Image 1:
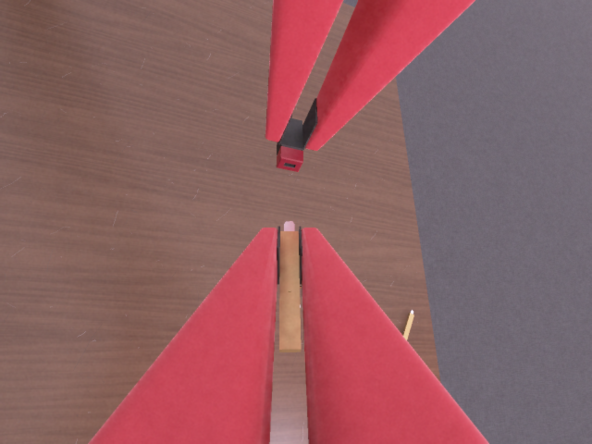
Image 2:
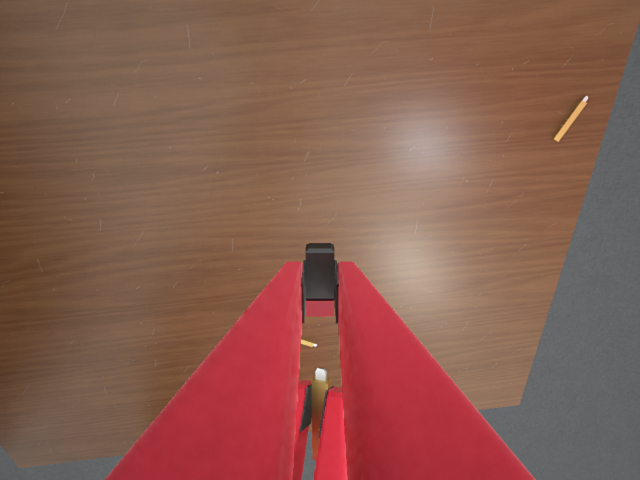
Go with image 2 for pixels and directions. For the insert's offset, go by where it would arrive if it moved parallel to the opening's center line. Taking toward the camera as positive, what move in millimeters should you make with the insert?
1.7 mm
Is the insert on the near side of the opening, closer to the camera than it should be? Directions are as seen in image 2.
No
